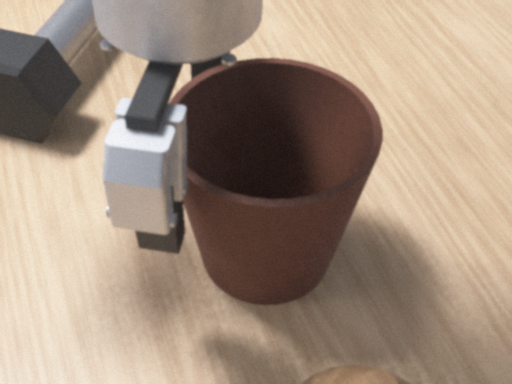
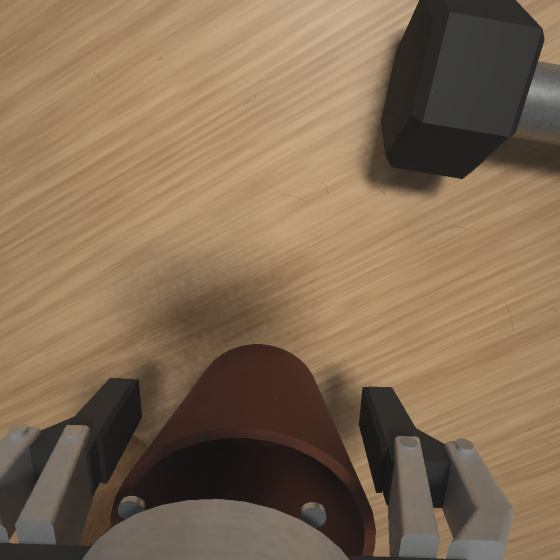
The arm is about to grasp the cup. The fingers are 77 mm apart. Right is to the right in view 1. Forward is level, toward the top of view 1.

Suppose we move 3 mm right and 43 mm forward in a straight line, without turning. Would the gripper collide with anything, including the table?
Yes.
